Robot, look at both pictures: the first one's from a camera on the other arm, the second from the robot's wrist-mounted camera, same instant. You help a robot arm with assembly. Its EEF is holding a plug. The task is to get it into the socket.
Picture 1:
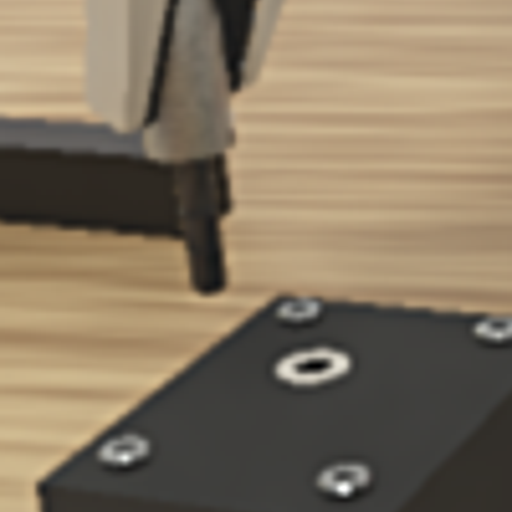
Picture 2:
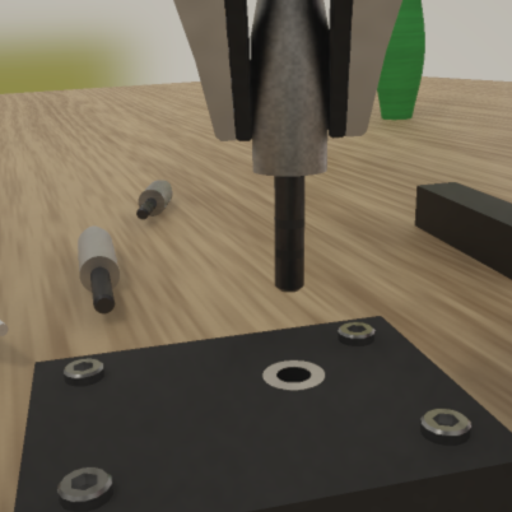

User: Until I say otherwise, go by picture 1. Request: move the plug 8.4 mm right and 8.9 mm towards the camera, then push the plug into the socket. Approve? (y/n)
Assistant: No. Tilt the plug's rear end 2.2° towards the camera, pivoting on its leading end. Then make that move, and guide it straight in.
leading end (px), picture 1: (210, 291)
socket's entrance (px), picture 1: (313, 366)
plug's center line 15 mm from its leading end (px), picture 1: (189, 136)
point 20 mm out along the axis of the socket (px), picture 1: (288, 156)
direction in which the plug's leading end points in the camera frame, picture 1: [0.10, 0.95, 0.30]
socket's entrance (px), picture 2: (293, 374)
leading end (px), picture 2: (289, 289)
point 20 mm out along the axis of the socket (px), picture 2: (290, 185)
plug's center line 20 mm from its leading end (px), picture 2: (289, 114)
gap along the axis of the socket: 5.0 mm
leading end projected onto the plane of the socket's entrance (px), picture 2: (290, 327)
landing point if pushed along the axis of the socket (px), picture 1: (217, 341)
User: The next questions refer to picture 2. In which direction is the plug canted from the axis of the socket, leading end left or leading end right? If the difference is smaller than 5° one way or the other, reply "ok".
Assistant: ok
